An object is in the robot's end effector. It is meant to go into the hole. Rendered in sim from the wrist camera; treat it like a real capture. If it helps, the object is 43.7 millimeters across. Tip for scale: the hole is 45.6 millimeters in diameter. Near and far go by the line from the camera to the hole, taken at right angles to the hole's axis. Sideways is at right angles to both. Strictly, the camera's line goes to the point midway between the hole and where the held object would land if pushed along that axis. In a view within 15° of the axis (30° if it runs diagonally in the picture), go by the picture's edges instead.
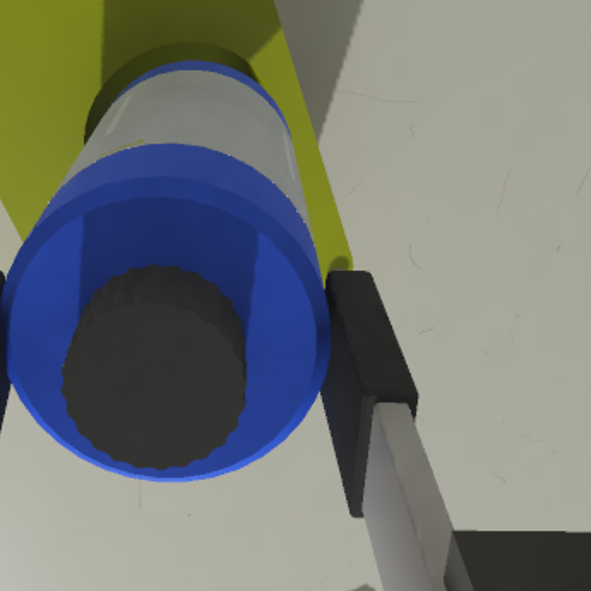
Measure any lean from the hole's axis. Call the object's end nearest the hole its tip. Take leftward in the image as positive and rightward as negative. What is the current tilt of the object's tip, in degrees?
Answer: -9.1°
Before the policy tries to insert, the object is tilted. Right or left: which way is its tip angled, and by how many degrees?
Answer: Right, 9.1 degrees
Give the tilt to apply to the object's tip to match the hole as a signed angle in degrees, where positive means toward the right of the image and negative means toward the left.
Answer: -9.1°
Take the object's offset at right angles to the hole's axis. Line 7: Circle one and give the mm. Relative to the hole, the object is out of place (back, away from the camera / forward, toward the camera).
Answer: Back, away from the camera, 1 mm
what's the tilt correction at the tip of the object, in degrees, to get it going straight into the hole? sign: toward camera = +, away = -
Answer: +18.0°
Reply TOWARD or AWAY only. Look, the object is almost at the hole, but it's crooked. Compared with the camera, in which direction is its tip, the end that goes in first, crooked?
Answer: AWAY
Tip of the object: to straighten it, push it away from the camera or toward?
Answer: Toward
